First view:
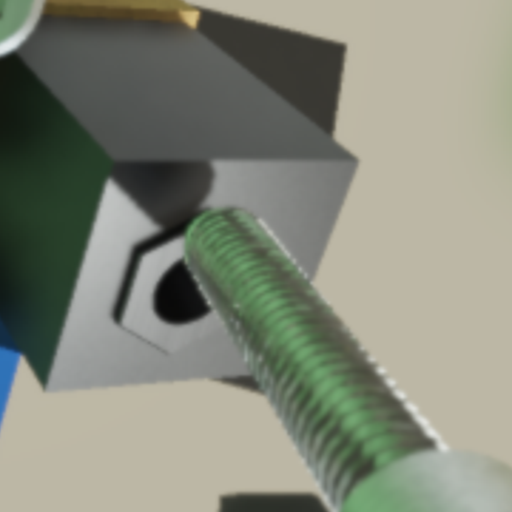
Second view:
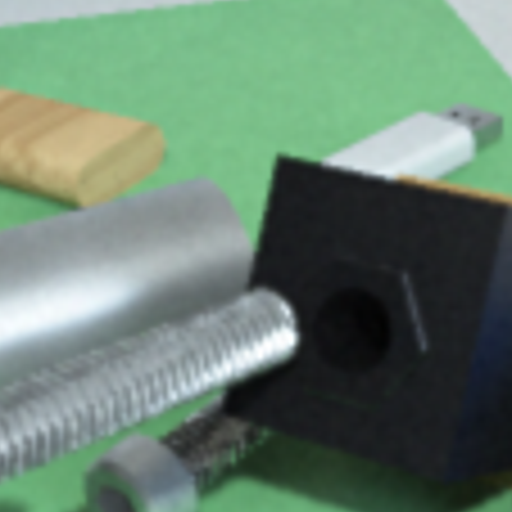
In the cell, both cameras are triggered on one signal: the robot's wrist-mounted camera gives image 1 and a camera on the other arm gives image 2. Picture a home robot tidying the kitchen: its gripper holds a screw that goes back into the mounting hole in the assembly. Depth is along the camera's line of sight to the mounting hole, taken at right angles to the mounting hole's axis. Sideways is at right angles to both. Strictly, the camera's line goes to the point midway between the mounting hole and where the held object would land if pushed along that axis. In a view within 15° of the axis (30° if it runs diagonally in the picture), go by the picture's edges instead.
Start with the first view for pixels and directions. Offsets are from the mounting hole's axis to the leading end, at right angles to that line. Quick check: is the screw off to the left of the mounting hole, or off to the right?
It's off to the right.
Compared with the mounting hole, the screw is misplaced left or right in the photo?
Right
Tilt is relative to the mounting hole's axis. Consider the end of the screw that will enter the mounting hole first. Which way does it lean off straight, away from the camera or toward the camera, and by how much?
Away from the camera, 23°
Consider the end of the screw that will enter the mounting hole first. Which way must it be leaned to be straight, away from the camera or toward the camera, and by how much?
Toward the camera, 23°
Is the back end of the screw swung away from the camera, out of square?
No
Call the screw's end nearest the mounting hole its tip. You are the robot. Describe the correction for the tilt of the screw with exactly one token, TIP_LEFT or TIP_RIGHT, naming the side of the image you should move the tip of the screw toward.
TIP_LEFT
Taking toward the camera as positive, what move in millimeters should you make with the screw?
-7 mm
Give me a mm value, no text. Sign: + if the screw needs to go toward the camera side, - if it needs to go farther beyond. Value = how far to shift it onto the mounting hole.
-7
